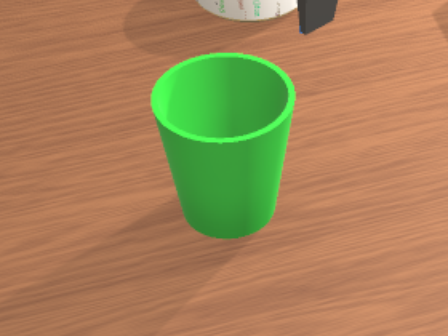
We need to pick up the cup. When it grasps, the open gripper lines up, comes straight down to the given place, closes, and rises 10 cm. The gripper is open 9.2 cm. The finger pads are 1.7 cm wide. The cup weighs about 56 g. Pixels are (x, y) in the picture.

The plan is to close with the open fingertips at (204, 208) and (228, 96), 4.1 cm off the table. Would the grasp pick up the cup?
Yes
